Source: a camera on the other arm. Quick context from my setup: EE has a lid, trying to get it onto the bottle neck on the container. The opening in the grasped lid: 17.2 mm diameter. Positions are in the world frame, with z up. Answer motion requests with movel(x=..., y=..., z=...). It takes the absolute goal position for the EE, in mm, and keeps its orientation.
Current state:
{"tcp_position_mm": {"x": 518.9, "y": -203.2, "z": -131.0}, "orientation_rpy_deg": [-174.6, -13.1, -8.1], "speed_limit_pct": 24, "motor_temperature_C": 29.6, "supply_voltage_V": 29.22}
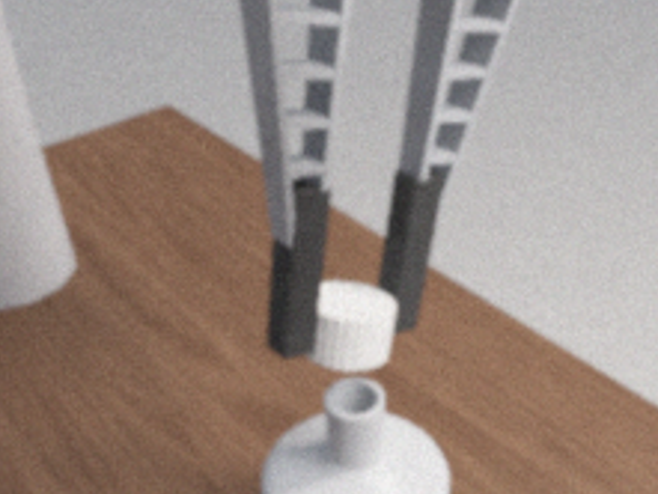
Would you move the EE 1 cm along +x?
movel(x=528.9, y=-203.2, z=-131.0)
